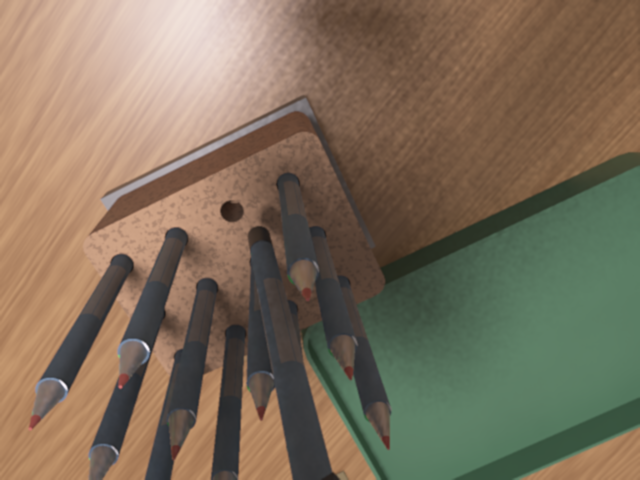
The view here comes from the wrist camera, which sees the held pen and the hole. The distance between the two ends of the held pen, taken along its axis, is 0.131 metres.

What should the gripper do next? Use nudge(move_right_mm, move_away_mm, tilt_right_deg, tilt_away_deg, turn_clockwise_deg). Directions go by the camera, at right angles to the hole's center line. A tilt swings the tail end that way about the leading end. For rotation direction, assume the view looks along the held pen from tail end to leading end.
nudge(-10.9, 0.1, -6, -6, 0)
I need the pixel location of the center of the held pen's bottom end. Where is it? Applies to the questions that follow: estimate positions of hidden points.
[258, 234]
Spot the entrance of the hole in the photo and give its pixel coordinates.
[231, 211]
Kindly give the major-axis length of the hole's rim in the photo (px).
24 px
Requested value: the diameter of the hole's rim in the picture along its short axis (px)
22 px
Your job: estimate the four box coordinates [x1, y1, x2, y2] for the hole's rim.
[220, 200, 243, 222]
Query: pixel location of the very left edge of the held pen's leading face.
[249, 234]
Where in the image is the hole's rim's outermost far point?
[231, 222]
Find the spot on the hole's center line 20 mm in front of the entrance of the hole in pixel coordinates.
[229, 227]
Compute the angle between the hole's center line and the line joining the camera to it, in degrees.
18°
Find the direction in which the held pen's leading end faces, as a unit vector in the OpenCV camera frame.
[-0.19, -0.46, 0.86]
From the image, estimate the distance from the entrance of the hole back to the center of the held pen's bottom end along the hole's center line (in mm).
26.0 mm
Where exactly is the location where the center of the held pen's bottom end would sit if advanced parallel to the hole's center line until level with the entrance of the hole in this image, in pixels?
[258, 213]
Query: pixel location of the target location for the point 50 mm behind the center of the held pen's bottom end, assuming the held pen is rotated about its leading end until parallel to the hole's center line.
[258, 294]
